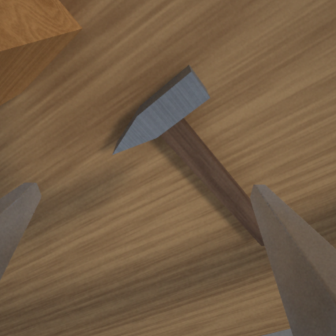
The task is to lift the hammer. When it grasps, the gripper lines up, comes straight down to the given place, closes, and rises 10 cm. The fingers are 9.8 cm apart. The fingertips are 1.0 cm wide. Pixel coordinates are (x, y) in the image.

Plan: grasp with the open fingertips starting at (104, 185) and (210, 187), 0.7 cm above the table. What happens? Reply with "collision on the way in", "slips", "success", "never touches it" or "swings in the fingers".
collision on the way in
